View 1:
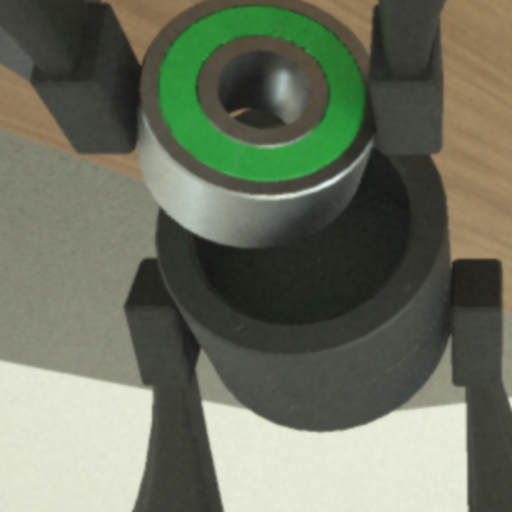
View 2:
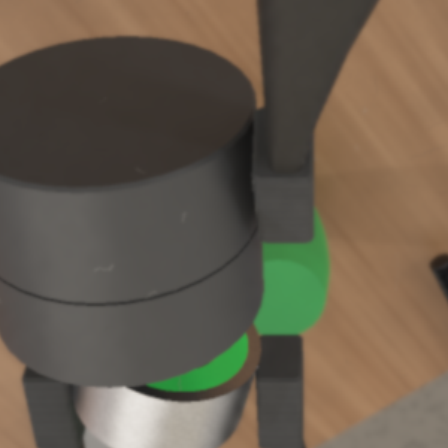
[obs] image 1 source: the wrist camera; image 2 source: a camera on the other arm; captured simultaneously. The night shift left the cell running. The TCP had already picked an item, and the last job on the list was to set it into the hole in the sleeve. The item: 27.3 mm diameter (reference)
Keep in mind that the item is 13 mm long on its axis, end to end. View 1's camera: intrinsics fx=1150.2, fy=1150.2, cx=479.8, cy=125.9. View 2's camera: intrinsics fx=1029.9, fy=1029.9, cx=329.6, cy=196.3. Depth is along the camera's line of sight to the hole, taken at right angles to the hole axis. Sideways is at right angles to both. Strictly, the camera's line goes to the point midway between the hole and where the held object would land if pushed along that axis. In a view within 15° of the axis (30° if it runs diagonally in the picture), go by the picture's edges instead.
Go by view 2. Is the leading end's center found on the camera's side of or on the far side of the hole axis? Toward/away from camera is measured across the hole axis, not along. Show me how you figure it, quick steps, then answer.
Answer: View 2: leading end at [173, 334], hole at [131, 292]
View 1: leading end at [253, 145], hole at [301, 217]
Let g be the gap along the axis, d the offset away from view 2's camera, and s the offset to the right in view 2
s ≈ 5.3 mm
In view 2 it looks 7.3 mm out along the axis: 0.76 g - 0.64 d + 0.01 s = 7.3
In view 1 it looks 10.1 mm out along the axis: 0.47 g + 0.75 d + 0.46 s = 10.1
Solving: g = 11.9 mm, d = 2.8 mm
Answer: Far side
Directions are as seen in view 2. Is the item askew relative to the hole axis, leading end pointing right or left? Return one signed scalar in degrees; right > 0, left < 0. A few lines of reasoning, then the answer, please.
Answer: Leading end at [173, 334]
10 mm back along its center line: [162, 380]
If it were straight, that would be at [178, 381]
The difference has a component of 16.2 px left
At about 6.43 px/mm, that's 16.2 / 6.43 = 2.5 mm
Its rear end leans asin(2.5 / 10) = 14° that way, so its leading end points right
Answer: +14
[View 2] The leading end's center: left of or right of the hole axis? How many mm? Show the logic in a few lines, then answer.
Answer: Leading end at [173, 334], hole at [131, 292]
Gap along the axis ≈ 11.8 mm
Pushed straight in, it lands at [167, 275]
Its miss has a component of 37.2 px right
Scale that way ≈ 7.05 px/mm
Offset = 37.2 / 7.05 = 5.3 mm
Answer: Right, 5.3 mm
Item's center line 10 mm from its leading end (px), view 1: [261, 103]
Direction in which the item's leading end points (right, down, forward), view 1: [-0.25, 0.49, 0.84]
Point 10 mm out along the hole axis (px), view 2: [139, 344]
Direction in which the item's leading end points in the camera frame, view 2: [0.26, -0.80, -0.55]
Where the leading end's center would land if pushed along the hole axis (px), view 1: [269, 190]
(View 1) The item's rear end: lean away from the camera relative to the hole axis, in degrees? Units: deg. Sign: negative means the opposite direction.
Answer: -6
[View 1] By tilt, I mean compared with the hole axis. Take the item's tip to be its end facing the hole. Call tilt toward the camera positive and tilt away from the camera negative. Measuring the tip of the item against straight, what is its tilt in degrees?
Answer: -6°
